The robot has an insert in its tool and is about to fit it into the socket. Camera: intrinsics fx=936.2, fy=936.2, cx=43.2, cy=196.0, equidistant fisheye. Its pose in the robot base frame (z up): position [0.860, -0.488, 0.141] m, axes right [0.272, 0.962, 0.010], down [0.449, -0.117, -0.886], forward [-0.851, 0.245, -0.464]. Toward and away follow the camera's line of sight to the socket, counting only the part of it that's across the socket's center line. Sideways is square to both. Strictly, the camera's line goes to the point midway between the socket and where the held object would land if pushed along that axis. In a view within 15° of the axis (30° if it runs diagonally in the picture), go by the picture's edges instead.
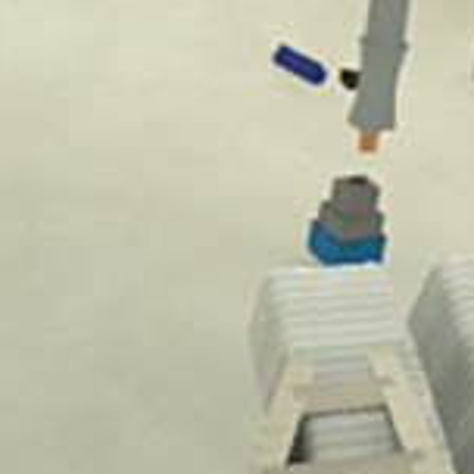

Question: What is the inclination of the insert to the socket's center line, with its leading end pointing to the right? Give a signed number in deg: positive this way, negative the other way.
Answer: 0
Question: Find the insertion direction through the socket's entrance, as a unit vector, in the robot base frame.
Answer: [0.00, 0.00, -1.00]
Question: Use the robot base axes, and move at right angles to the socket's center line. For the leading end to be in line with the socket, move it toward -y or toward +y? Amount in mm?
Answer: 0.1 mm +y
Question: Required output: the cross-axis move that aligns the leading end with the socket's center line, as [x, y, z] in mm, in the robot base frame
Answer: [-2.1, 0.1, 0.0]
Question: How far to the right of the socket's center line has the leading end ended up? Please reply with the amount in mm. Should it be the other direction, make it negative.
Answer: 1.2
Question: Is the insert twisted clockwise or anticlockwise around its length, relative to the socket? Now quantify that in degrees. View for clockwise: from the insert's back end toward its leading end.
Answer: Hard to tell from this view: somewhere between 30° clockwise and 40° anticlockwise. A closer look or another angle would help.
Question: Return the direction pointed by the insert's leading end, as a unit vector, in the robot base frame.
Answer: [0.02, -0.02, -1.00]
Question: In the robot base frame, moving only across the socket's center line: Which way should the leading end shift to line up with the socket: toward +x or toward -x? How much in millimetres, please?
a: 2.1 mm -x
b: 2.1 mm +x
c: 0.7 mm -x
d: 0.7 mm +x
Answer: a
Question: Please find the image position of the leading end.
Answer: x=367, y=150
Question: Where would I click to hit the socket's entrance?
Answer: x=357, y=181
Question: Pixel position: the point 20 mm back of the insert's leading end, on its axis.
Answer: x=377, y=83
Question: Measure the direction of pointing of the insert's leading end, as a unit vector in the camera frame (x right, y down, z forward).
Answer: [-0.02, 0.90, 0.44]
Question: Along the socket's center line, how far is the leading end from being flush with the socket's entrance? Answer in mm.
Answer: 11.0 mm
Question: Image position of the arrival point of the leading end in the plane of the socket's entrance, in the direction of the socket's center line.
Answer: x=361, y=185
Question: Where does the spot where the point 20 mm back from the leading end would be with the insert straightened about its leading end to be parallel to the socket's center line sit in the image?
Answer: x=377, y=84
